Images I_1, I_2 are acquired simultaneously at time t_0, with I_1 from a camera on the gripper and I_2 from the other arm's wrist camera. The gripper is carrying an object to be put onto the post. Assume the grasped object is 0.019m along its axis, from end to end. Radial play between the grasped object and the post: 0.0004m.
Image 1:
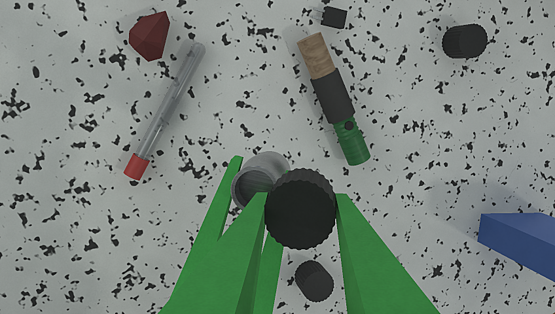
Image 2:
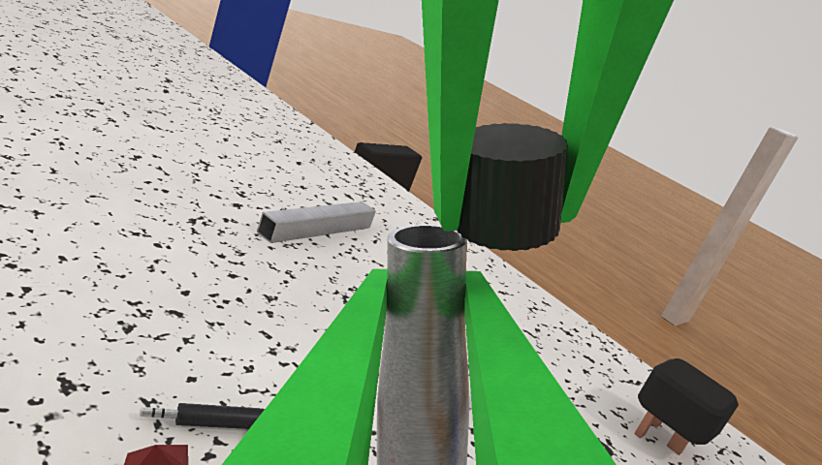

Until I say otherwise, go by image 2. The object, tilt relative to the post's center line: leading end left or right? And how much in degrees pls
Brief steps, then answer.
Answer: Leading end at (507, 226)
10 mm back along its center line: (509, 183)
If it were straight, that would be at (509, 180)
The difference has a component of 0.7 px left
At about 4.84 px/mm, that's 0.7 / 4.84 = 0.1 mm
Its tail end leans asin(0.1 / 10) = 1° that way, so its leading end points right
Answer: Right, 1 degree
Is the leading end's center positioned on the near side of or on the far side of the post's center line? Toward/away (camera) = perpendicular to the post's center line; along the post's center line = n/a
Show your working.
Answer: Leading end at (507, 226), post at (427, 236)
Gap along the axis ≈ 2.2 mm
Pushed straight on, it lands at (506, 235)
Its miss has a component of 4.7 px to the far side
Scale that way ≈ 1.6 px/mm
Offset = 4.7 / 1.6 = 2.9 mm
Answer: Far side
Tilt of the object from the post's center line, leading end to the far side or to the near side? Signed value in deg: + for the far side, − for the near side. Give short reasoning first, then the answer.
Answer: If it were straight, the object would be seen about 71° from end-on
It's seen about 63° from end-on
Its tail end leans 71 - 63 = 8° to the near side, so its leading end points to the far side
Answer: 8
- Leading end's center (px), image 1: (302, 199)
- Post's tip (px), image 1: (254, 190)
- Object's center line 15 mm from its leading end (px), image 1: (300, 211)
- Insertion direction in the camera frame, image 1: [0.05, -0.05, 1.00]
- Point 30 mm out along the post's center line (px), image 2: (430, 95)
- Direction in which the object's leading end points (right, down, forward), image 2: [0.01, 0.89, 0.46]
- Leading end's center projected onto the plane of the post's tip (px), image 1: (302, 198)
